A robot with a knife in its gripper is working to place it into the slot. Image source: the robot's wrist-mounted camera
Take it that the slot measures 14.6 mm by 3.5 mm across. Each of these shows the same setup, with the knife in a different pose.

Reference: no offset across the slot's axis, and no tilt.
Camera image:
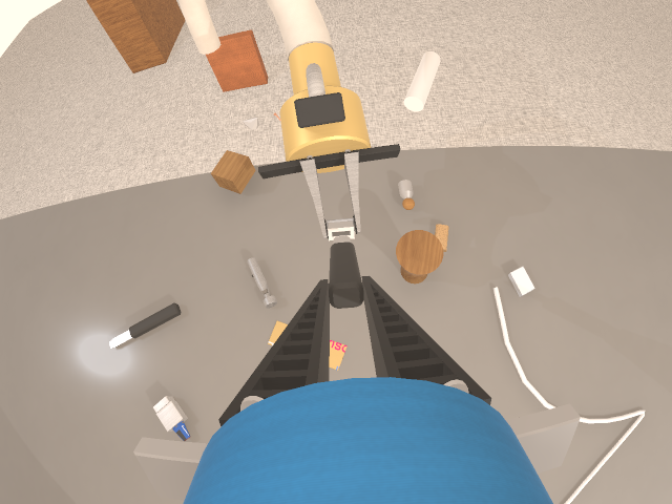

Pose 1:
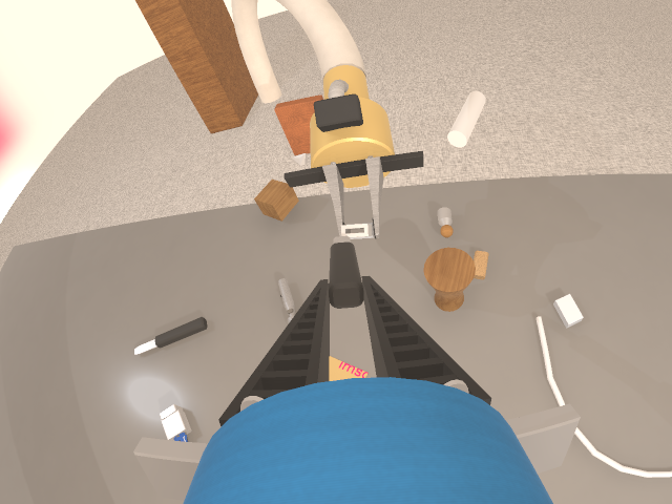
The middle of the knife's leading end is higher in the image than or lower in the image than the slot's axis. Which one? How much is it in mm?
5 mm lower
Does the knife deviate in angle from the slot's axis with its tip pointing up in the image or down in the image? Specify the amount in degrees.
12.8° up
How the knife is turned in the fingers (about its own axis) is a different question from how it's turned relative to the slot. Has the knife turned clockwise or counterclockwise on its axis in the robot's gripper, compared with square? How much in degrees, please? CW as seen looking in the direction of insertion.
0.0°
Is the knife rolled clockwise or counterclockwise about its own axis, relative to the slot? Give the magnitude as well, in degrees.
0.0°
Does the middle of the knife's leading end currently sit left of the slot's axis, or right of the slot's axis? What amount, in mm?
10 mm left
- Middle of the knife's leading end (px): [341, 236]
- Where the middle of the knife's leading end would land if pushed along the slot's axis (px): [341, 236]

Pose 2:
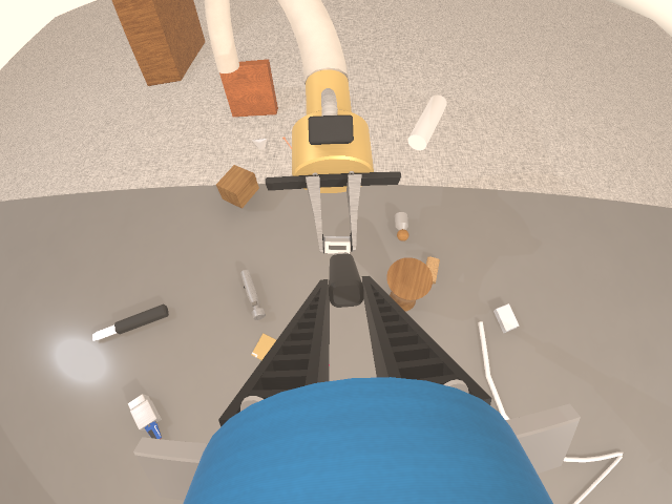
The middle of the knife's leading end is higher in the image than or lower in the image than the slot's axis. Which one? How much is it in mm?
1 mm lower
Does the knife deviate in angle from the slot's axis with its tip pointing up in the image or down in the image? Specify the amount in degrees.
0.0°
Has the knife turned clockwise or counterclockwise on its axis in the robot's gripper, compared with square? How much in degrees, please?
0.1° counterclockwise
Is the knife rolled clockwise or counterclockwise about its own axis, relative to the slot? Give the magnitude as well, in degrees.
6.5° counterclockwise
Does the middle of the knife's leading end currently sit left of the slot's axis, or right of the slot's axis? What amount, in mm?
2 mm right
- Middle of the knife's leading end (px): [340, 253]
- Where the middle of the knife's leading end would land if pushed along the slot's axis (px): [339, 249]

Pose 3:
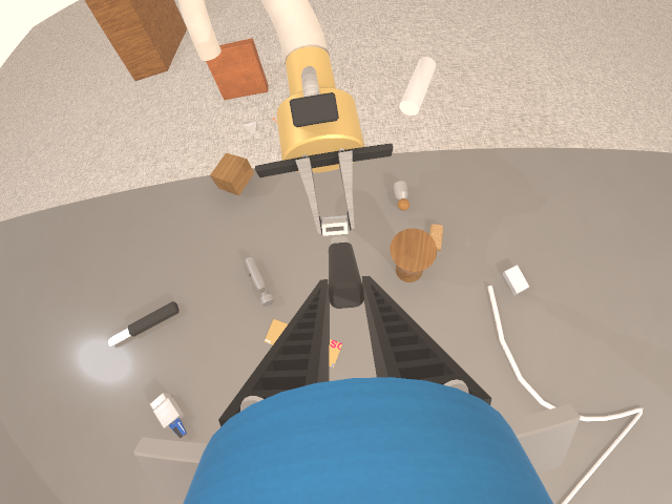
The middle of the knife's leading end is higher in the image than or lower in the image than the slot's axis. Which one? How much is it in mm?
3 mm lower
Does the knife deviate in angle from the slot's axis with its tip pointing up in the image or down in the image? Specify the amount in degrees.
1.4° up
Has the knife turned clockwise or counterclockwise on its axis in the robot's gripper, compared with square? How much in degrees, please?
0.0°
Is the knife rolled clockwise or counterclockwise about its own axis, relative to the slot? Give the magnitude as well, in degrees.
0.0°
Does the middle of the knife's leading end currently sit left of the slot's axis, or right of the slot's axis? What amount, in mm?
3 mm right
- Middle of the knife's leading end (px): [338, 237]
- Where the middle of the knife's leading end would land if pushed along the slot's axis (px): [338, 232]

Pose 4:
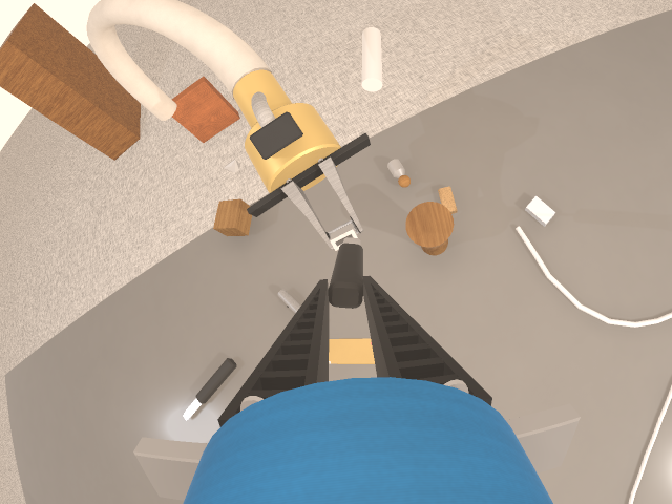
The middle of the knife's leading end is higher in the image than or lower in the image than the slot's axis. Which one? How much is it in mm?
4 mm higher
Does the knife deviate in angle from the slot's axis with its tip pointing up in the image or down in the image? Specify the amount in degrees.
0.6° down
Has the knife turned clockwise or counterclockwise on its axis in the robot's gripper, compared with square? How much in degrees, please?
8.4° clockwise
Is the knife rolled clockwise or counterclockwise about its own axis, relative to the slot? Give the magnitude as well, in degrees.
31.3° clockwise
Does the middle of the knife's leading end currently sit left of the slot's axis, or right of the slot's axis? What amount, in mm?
6 mm right
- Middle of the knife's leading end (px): [352, 238]
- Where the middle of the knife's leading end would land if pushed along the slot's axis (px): [351, 235]

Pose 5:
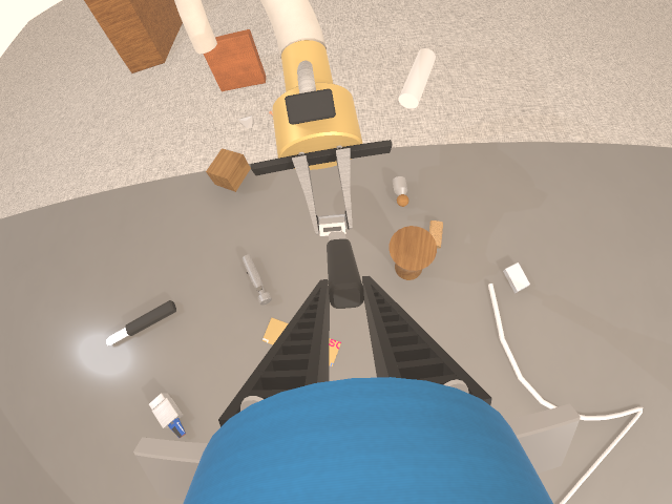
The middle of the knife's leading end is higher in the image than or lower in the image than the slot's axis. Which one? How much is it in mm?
0 mm
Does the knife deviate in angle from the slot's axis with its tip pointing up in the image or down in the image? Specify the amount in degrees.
1.8° up
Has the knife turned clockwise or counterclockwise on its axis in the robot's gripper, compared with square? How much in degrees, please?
0.0°
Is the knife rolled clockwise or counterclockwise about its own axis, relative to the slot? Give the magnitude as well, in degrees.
0.3° clockwise
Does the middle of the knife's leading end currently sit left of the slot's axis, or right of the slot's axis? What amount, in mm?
3 mm right
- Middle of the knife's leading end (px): [336, 232]
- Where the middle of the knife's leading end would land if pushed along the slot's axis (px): [336, 228]

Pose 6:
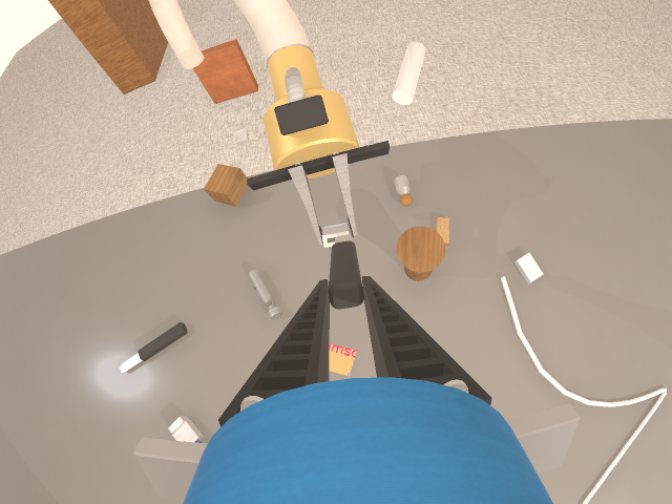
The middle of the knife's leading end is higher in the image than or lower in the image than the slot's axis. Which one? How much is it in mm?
3 mm higher
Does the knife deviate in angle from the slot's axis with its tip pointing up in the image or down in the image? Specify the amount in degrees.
0.5° up
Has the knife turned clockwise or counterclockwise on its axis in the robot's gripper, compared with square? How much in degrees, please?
5.2° counterclockwise
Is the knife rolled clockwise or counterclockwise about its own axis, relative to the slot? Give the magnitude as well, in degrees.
0.5° clockwise
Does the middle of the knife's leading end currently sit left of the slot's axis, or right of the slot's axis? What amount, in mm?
5 mm right
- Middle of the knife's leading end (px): [343, 235]
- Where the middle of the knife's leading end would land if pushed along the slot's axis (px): [343, 235]

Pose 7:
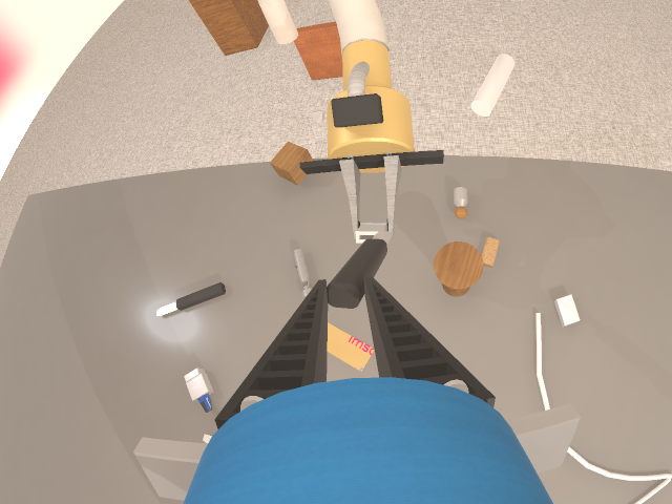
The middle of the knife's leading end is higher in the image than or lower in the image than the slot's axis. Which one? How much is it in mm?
7 mm higher
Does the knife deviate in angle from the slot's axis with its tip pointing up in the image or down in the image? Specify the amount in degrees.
1.8° up
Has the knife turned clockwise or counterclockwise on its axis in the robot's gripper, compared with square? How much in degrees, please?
1.6° clockwise
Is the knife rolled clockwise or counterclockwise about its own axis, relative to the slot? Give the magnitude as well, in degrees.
1.1° counterclockwise
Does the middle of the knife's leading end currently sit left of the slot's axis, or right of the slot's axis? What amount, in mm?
14 mm right
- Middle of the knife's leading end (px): [386, 231]
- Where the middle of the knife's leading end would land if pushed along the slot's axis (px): [387, 230]
